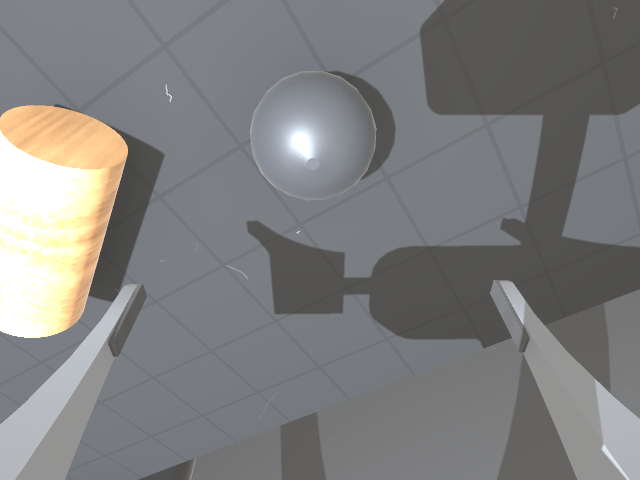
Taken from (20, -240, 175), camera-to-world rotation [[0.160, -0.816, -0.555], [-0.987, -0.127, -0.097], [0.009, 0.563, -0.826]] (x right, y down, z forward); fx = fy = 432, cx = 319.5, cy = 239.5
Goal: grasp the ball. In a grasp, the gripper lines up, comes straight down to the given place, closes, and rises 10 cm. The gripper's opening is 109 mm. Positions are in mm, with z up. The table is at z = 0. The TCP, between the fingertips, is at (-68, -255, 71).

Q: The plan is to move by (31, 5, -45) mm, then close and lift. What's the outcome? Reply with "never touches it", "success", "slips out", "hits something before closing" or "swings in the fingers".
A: success

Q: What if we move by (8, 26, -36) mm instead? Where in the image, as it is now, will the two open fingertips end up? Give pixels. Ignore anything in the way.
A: (104, 200) and (400, 197)

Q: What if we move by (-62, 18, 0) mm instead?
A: (107, 404) and (386, 401)

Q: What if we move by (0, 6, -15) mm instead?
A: (140, 259) and (459, 256)

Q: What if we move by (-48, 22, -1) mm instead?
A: (94, 376) and (385, 373)
